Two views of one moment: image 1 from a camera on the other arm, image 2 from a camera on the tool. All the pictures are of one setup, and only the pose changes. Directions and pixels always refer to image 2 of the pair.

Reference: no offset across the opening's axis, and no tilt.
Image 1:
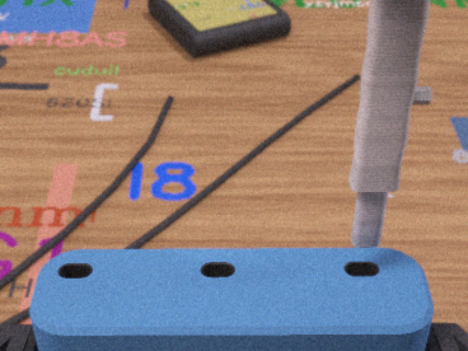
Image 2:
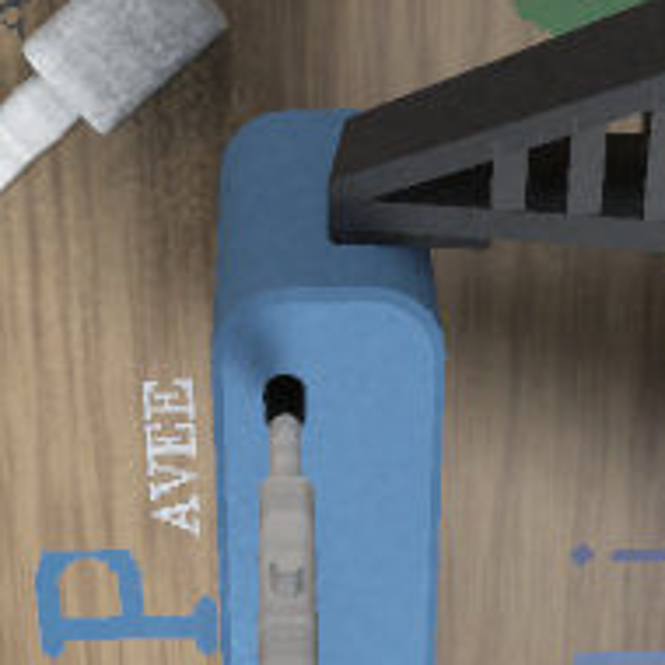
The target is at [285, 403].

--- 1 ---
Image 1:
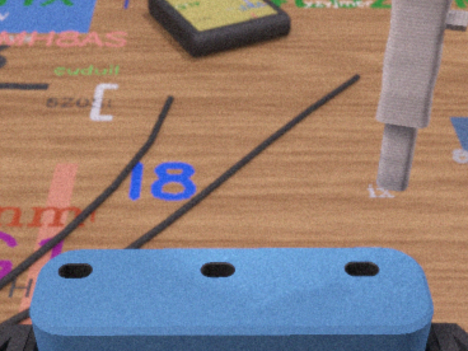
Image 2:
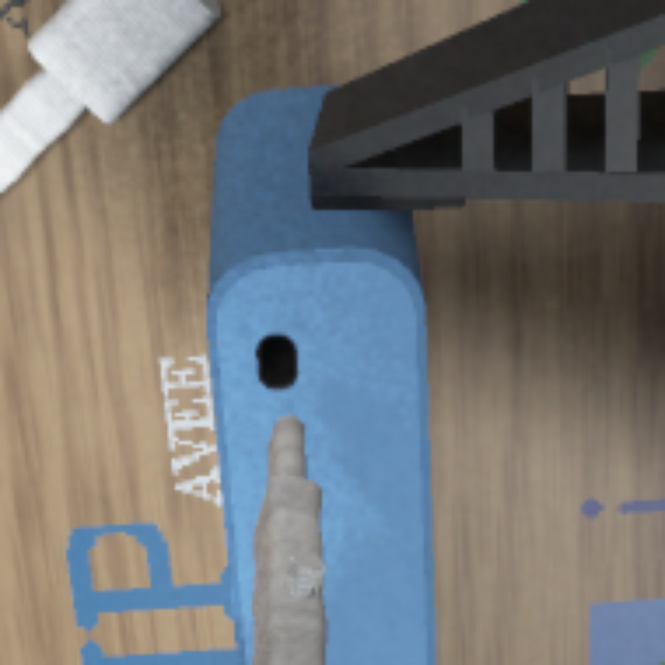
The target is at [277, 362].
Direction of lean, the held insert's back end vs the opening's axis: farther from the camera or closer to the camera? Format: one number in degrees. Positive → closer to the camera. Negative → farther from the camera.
0
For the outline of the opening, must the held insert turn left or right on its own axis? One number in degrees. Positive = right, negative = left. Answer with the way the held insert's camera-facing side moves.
-17
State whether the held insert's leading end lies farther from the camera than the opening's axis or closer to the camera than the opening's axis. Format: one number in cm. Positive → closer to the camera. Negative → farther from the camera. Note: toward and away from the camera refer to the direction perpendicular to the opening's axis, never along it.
0.28
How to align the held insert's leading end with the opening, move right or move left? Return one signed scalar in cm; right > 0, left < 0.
-0.07
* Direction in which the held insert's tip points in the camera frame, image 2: [0.03, -0.55, 0.84]
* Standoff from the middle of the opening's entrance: 1.93 cm

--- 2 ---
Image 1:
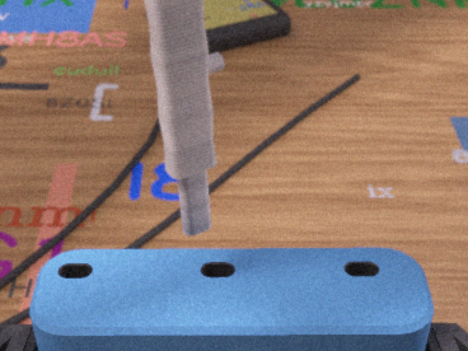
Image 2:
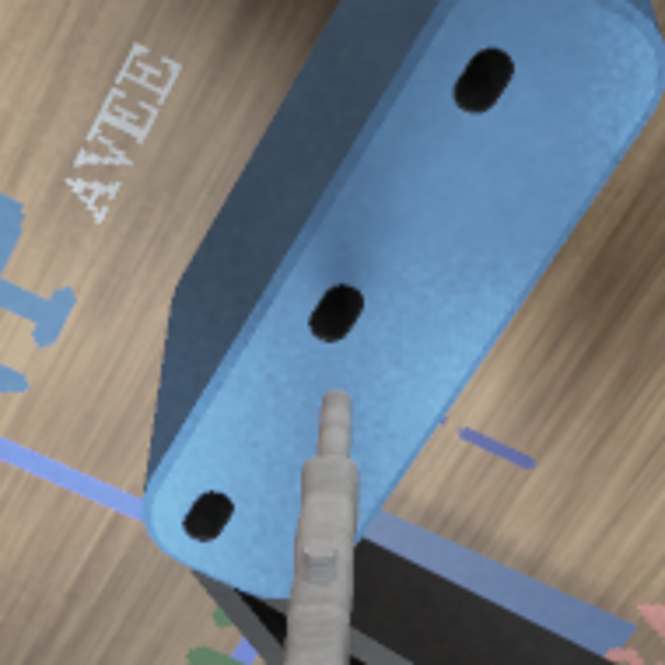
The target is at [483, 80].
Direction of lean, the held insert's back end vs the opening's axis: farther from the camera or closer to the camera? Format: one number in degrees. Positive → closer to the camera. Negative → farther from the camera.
-2
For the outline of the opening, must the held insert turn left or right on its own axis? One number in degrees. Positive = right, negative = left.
29
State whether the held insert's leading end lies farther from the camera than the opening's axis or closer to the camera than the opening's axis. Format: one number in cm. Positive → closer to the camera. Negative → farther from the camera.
-2.52
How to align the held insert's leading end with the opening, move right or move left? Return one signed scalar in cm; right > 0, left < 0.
1.40
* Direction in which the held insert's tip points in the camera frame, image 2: [0.10, -0.59, 0.80]
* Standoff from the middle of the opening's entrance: 1.13 cm

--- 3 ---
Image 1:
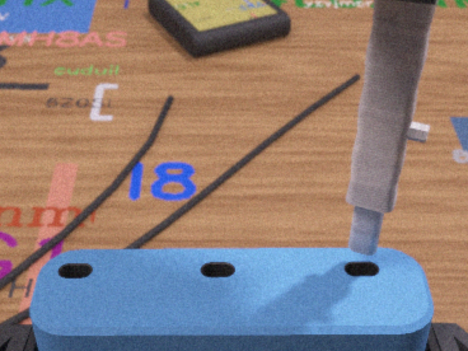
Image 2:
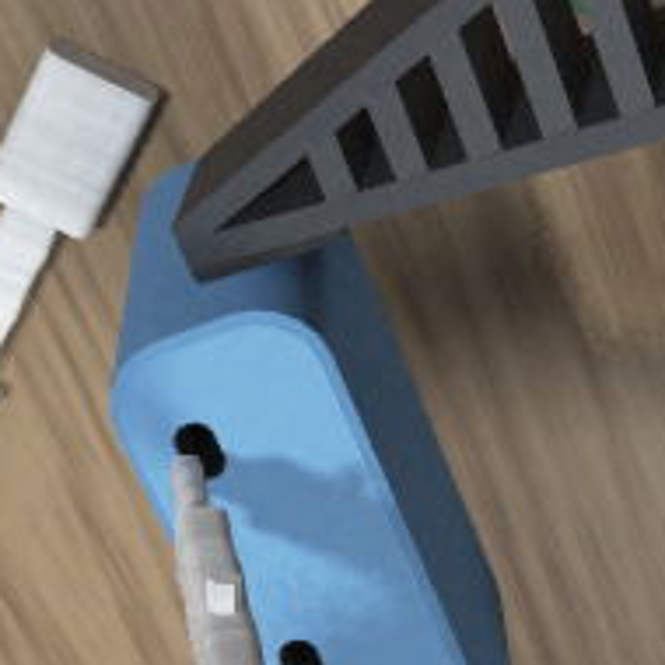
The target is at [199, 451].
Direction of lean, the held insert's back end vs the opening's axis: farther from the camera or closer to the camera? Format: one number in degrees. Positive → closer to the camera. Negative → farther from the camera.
3
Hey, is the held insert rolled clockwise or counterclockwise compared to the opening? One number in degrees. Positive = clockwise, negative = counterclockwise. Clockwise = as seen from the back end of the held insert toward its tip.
21
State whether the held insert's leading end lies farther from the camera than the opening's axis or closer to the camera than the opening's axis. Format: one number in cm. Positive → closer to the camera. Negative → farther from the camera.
-0.06
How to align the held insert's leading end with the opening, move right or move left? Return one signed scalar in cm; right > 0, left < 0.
0.10
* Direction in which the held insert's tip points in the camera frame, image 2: [-0.10, -0.48, 0.87]
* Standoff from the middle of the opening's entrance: 0.39 cm
